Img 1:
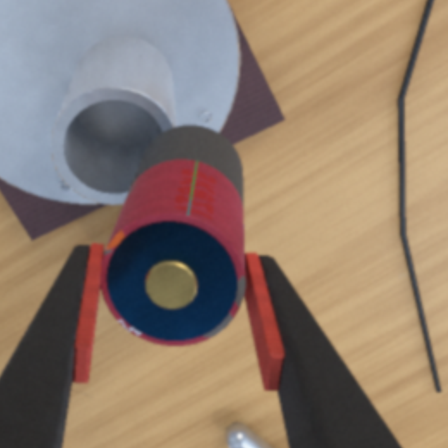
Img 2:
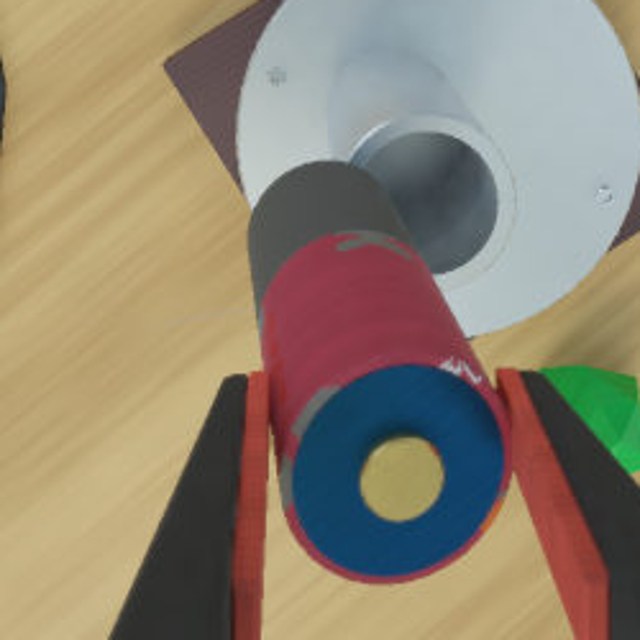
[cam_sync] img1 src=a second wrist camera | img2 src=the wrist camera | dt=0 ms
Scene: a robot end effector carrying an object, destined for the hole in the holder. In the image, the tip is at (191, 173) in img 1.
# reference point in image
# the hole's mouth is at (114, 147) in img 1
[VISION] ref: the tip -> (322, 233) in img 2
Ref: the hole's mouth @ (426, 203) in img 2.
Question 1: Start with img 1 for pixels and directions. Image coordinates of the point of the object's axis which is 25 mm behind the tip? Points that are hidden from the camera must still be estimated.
(183, 218)
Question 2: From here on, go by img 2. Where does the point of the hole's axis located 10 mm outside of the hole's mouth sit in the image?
(436, 227)
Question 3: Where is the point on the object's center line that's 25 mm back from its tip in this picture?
(352, 325)
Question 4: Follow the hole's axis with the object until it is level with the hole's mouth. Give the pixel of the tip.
(320, 203)
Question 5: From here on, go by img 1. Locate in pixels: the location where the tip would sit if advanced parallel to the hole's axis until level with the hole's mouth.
(188, 153)
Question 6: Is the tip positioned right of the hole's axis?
Yes
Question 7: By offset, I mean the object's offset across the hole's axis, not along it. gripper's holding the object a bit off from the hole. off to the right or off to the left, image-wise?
to the right
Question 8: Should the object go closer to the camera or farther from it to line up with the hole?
Closer
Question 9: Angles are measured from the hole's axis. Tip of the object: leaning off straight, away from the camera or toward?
Away
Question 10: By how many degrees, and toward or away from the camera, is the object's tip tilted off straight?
4 degrees, away from the camera.
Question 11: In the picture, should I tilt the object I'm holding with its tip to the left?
Yes
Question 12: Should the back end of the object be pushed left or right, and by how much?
Right, 7°
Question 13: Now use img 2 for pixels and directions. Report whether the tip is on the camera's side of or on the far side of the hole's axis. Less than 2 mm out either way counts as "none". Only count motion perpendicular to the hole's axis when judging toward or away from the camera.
Camera's side
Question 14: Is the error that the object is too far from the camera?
No
